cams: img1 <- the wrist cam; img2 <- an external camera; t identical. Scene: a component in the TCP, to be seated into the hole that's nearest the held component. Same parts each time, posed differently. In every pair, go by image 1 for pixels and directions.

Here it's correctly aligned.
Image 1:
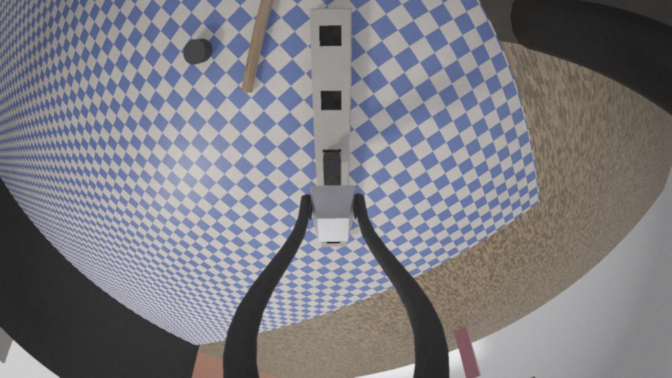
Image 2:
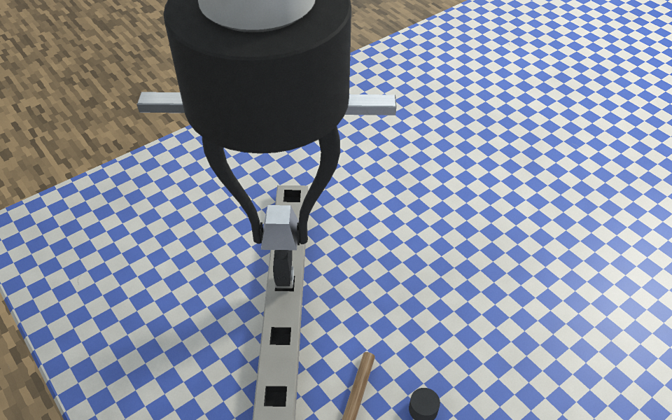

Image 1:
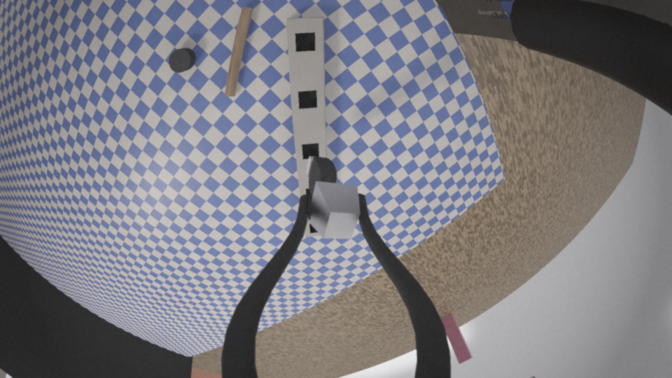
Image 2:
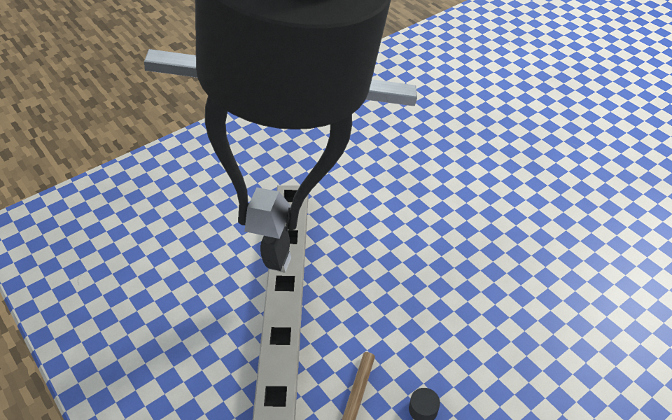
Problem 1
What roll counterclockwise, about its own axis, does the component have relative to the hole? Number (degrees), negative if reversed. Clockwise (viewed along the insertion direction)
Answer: -16
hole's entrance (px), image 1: (310, 151)
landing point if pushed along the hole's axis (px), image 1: (312, 151)
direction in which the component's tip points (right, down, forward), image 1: [-0.24, -0.50, 0.83]

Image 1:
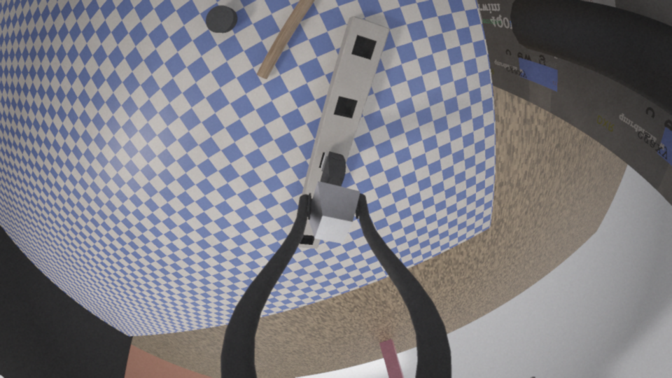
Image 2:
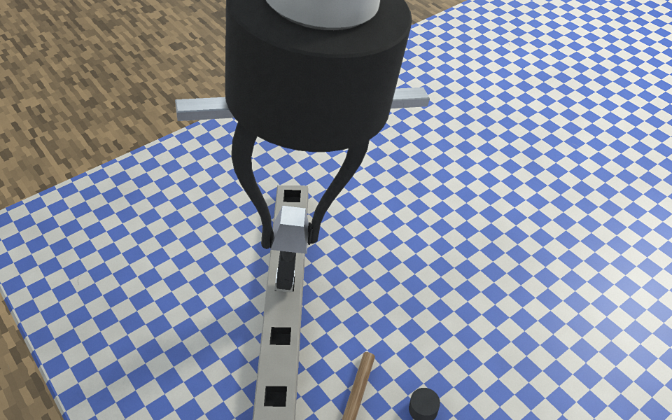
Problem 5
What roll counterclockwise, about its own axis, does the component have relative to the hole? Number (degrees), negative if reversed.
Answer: -1
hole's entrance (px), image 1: (329, 161)
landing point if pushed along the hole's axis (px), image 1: (331, 156)
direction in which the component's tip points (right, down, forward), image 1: [-0.02, -0.58, 0.82]

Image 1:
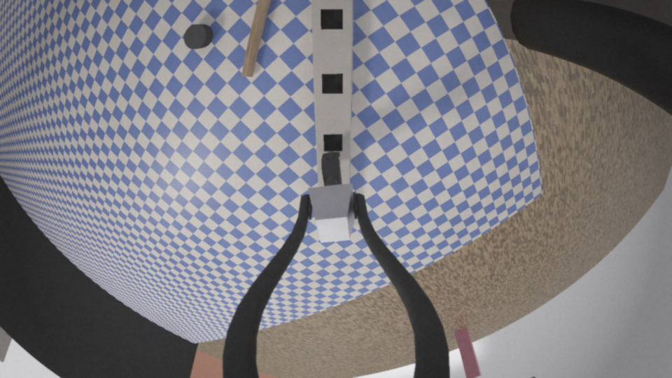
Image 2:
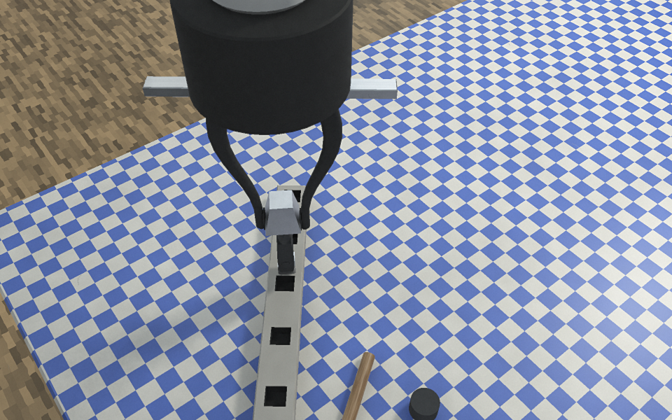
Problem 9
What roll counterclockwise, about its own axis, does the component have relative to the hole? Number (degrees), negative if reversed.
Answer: +6
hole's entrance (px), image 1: (333, 142)
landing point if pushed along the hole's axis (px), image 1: (332, 156)
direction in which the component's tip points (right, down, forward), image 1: [-0.02, -0.58, 0.82]
